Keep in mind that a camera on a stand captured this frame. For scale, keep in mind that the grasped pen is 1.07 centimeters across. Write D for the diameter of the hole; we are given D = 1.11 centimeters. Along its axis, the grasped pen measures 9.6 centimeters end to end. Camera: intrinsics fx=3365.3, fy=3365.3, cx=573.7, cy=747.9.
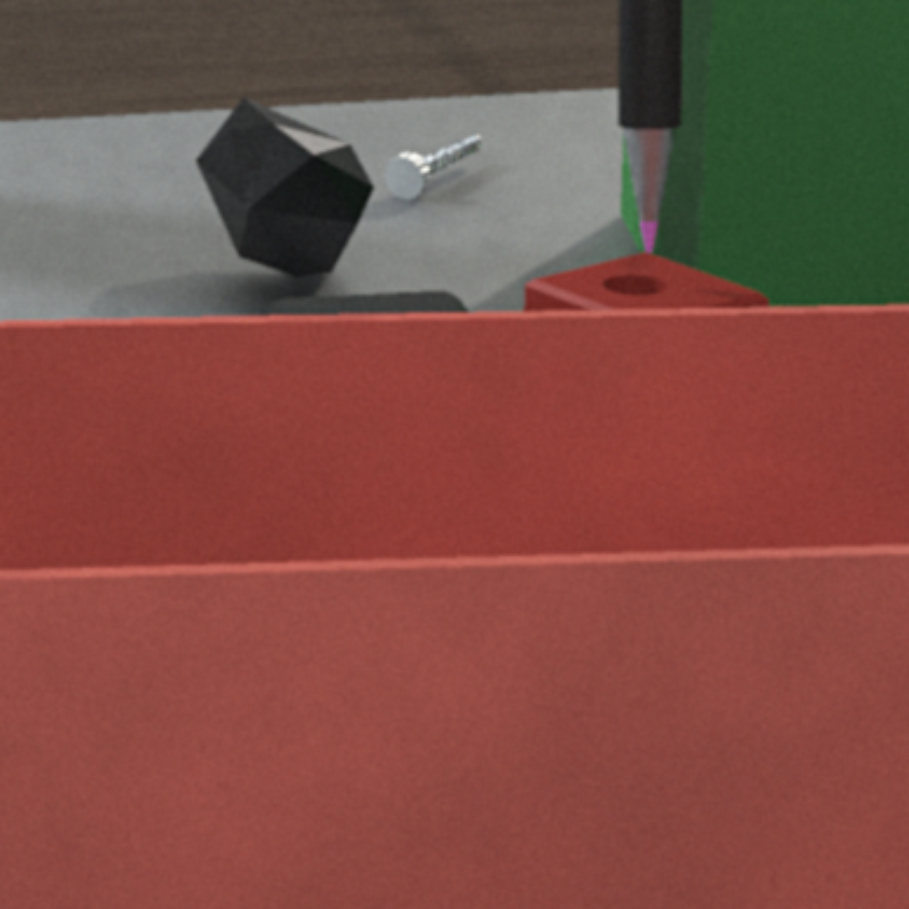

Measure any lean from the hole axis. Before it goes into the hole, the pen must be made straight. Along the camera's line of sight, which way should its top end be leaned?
Toward the camera
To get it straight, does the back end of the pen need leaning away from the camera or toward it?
Toward the camera
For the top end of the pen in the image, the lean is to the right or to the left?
left
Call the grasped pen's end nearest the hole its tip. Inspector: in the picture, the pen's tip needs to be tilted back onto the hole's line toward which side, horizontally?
Left
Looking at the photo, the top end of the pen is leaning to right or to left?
left
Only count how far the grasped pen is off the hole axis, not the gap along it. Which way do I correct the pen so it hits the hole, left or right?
left
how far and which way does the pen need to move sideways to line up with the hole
2 mm left
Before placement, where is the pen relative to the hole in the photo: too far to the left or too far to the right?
It's too far to the right.
